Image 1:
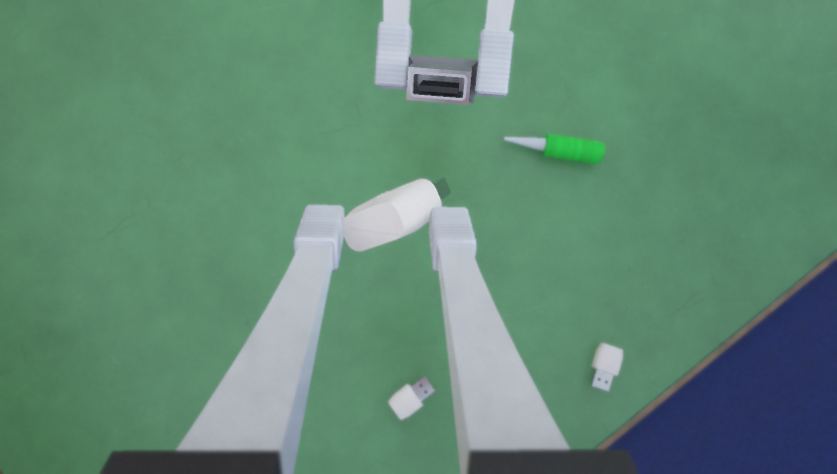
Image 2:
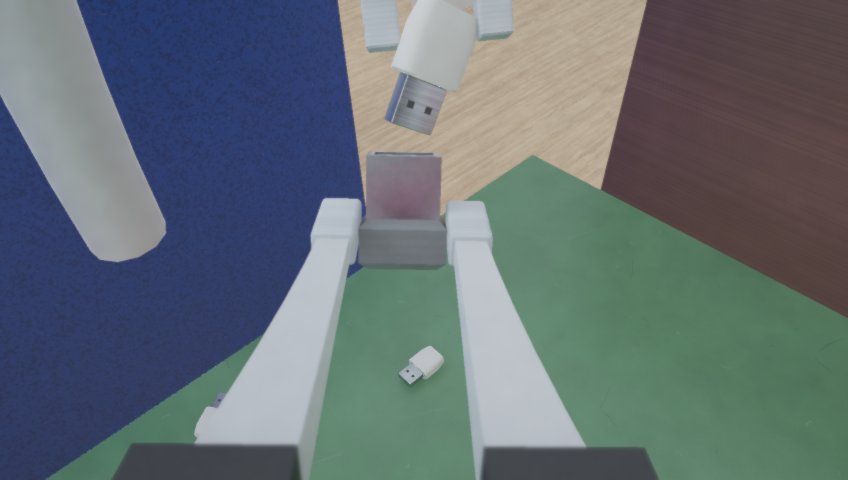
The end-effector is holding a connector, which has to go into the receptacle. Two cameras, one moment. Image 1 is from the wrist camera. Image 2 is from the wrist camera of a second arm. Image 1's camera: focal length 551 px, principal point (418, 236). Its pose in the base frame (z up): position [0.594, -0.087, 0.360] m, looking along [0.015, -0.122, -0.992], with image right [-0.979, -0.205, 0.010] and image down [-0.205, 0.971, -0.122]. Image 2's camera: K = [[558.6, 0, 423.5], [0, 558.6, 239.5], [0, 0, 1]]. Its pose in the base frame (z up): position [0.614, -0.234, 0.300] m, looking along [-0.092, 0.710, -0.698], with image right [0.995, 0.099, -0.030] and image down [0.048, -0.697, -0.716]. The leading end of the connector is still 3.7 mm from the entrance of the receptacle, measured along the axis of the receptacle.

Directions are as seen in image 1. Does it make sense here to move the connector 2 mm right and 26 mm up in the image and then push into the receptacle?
Not yet. Tilt the connector's back end 19° right, pivoting on its tip. Roll it 30° clockwise, as seen from its back end. Then make that move, and push it straight in.
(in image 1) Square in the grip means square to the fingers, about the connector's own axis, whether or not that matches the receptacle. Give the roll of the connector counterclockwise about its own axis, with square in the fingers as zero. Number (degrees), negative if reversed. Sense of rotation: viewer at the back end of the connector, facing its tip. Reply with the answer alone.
+27
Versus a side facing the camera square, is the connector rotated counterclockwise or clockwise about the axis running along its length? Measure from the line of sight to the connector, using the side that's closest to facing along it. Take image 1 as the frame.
Clockwise
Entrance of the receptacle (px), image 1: (438, 85)
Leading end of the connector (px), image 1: (428, 192)
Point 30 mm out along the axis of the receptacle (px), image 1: (429, 104)
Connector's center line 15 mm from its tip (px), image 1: (402, 208)
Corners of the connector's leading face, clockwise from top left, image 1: (405, 191), (444, 176), (451, 193), (412, 207)
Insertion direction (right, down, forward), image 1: [0.09, -0.37, 0.92]
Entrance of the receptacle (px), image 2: (404, 153)
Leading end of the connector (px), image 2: (407, 127)
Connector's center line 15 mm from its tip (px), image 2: (428, 68)
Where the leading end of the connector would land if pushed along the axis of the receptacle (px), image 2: (407, 142)
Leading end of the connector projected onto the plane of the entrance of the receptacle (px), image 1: (429, 188)
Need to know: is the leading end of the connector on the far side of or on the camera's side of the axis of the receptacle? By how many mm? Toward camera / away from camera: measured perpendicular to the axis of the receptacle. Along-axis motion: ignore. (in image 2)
26 mm to the far side
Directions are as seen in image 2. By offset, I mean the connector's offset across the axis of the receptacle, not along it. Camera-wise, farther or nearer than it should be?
Farther
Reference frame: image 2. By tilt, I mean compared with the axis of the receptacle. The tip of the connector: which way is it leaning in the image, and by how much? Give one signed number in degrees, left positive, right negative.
19°
